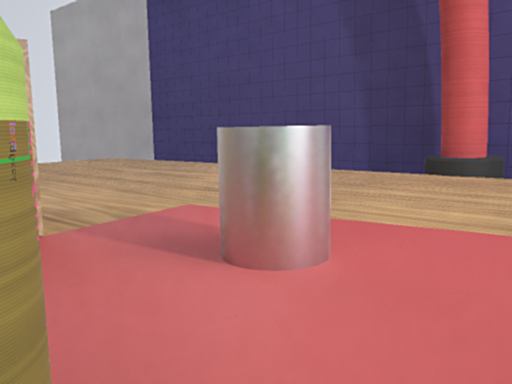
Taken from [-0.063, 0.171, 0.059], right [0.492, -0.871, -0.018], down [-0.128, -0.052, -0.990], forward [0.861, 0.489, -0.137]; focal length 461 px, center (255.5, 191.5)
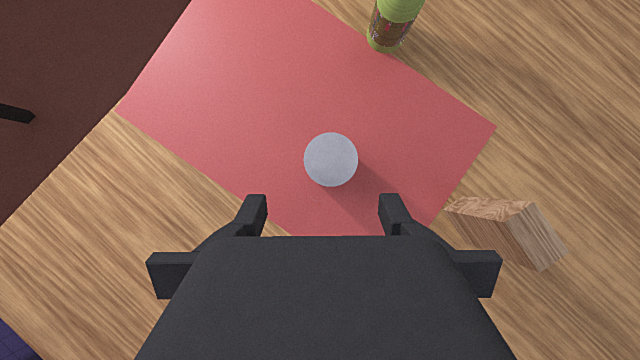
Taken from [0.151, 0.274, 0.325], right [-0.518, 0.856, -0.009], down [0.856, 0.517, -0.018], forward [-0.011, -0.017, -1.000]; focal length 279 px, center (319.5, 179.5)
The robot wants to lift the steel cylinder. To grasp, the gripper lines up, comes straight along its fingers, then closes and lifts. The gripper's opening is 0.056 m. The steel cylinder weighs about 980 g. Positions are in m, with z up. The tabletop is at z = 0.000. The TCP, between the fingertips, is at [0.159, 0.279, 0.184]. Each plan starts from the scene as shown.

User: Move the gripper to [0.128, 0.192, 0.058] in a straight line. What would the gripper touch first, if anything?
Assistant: Nothing

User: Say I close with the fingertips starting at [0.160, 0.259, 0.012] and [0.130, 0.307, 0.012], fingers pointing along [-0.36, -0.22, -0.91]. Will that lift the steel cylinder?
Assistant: No.
